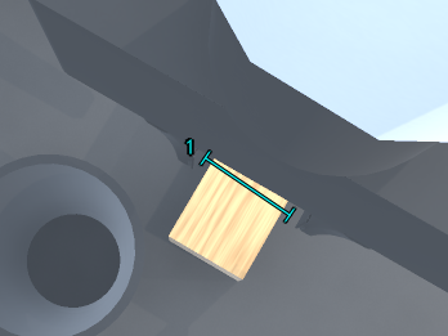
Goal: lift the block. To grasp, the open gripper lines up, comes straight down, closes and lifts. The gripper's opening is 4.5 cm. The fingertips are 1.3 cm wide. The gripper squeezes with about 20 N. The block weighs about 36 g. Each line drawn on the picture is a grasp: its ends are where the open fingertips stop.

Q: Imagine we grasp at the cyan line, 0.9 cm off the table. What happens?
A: It's held firmly, and lifts cleanly.
